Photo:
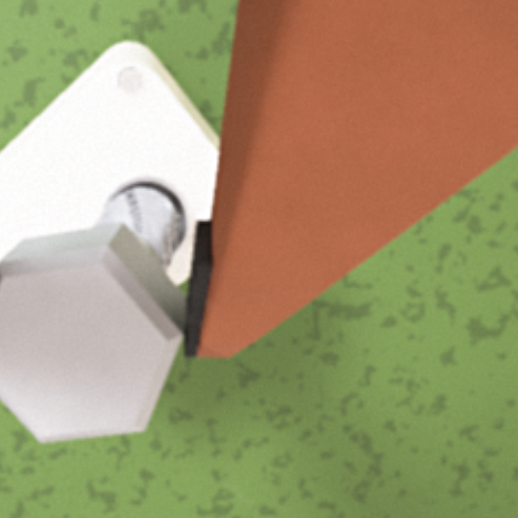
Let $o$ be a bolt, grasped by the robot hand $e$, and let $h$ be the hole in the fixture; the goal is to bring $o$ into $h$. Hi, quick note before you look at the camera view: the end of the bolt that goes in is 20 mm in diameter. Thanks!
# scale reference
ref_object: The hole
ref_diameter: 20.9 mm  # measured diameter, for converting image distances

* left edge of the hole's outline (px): [104, 224]

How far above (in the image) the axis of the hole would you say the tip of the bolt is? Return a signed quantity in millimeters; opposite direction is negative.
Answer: 0
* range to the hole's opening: 23.2 cm

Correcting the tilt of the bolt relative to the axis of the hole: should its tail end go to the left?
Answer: no

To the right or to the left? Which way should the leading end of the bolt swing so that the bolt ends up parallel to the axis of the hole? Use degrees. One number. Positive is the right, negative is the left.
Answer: -7.6
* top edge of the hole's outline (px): [146, 181]
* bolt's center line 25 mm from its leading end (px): [127, 253]
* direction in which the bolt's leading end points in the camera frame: [0.13, -0.46, 0.88]

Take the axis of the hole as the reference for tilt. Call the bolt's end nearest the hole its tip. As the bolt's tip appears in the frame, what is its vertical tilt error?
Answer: Tip tilted down
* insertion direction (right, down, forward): [-0.01, -0.49, 0.87]
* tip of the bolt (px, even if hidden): [141, 228]
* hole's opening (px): [145, 224]
